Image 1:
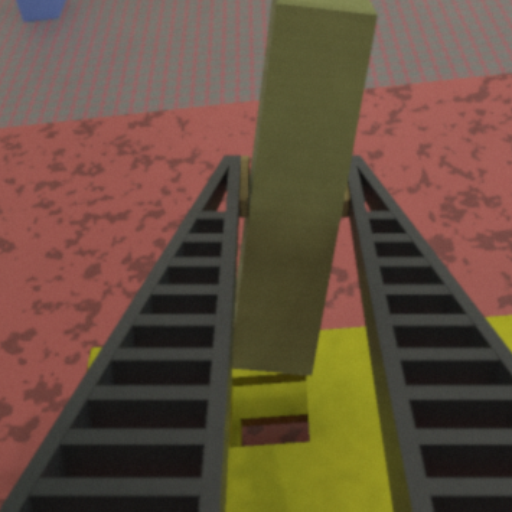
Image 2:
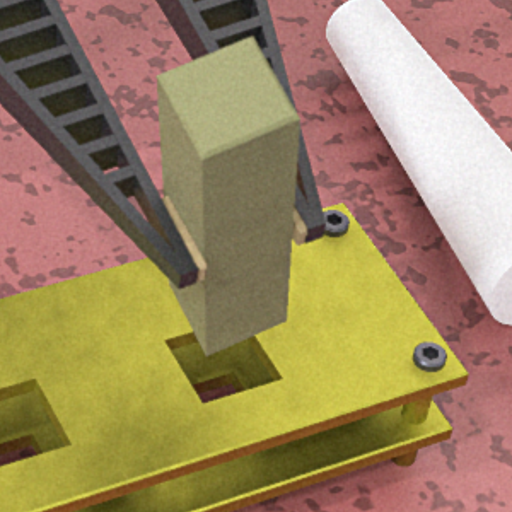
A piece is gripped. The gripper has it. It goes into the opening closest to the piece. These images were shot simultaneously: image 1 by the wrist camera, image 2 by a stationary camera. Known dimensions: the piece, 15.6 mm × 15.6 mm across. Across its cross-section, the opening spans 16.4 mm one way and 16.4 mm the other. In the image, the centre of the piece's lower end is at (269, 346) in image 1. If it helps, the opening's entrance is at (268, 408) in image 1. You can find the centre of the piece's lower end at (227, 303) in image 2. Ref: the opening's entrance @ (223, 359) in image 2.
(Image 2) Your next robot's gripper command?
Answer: Swing the piece's tail end 4° right and 19° to the far side, pivoting on its tip. Shift the piece 0.8 mm right and 2.8 mm to the far side. Then push it straight in.

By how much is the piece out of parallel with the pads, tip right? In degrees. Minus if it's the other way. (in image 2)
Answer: 7

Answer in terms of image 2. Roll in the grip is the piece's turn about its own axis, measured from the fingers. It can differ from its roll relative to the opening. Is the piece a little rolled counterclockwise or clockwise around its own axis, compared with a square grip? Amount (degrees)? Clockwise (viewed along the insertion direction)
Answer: 1° counterclockwise

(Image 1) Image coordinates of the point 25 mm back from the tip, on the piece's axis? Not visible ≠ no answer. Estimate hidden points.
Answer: (286, 238)

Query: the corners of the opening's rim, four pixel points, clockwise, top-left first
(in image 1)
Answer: (230, 377), (306, 371), (310, 442), (228, 447)

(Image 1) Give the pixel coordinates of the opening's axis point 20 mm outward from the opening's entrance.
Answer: (257, 349)

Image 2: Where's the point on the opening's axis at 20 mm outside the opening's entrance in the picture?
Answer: (235, 284)

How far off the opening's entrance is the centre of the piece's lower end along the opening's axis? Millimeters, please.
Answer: 17.9 mm

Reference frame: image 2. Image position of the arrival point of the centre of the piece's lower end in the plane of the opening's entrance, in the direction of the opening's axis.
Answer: (217, 369)

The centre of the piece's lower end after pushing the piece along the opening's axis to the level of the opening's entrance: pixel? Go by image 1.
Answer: (279, 399)

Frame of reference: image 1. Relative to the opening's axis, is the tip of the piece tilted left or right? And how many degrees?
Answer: 15° left

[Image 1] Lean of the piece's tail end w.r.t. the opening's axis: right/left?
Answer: Right
